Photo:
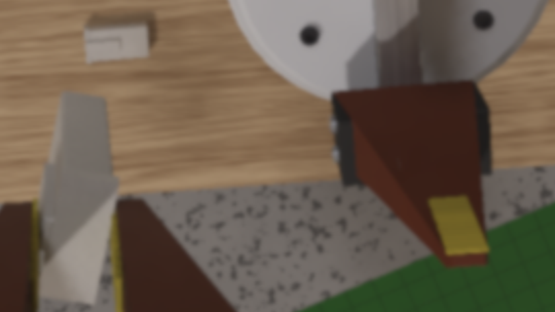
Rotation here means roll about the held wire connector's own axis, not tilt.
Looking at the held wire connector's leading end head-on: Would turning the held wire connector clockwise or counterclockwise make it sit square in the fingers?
Clockwise
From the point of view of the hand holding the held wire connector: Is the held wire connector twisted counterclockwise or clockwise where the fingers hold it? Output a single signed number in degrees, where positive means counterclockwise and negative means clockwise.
-12
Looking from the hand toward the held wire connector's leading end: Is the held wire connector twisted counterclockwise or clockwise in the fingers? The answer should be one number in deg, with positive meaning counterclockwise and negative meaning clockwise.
-12
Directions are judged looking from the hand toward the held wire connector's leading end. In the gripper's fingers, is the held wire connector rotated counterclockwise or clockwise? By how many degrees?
Clockwise, 12°
